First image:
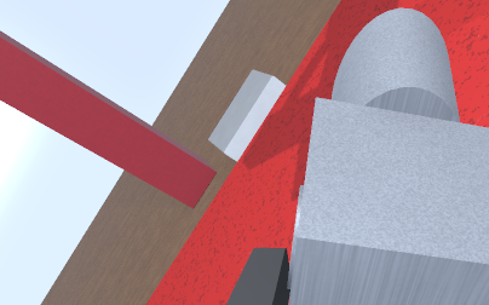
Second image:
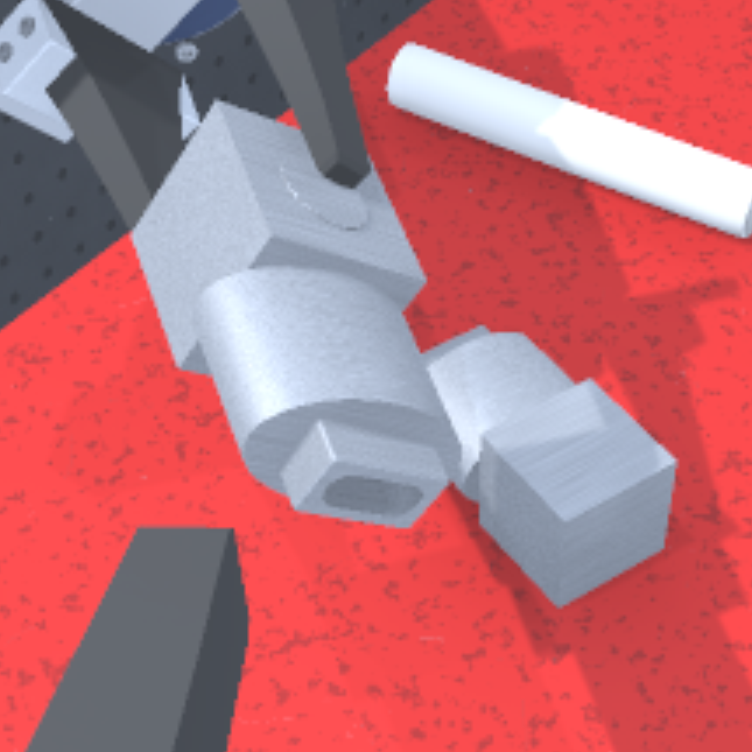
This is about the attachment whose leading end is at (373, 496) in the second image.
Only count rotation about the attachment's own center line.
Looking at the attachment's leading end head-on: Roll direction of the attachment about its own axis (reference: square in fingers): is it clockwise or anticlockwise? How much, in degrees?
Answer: anticlockwise, 11°

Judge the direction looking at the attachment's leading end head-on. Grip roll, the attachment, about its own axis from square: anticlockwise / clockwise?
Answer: anticlockwise

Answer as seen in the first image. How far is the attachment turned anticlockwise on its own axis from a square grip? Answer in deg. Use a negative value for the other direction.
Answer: -11
